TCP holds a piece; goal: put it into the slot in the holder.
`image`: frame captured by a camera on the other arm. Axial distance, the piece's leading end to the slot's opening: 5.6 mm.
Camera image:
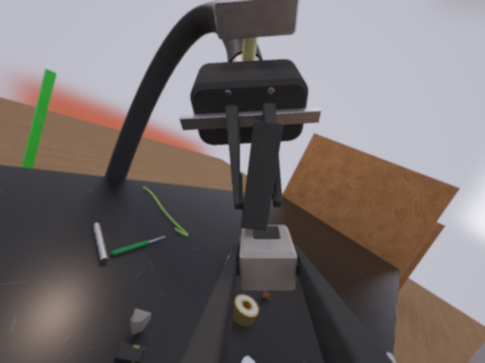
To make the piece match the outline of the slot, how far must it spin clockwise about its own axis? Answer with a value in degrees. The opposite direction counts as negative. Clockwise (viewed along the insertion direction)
-1
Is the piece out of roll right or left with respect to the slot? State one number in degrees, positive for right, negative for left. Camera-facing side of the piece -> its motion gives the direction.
-1
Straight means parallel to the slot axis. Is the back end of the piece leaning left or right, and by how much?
Right, 7°
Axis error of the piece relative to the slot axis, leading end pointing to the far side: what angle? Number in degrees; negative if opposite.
0
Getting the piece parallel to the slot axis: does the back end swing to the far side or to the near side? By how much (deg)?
0°
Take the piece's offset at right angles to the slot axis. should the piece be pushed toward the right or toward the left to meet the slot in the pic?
toward the right
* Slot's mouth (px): (266, 232)
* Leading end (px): (253, 223)
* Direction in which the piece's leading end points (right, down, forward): [-0.13, 0.95, 0.27]
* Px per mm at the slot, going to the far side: 0.8
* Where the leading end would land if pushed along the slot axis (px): (253, 232)
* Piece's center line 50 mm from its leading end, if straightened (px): (253, 136)
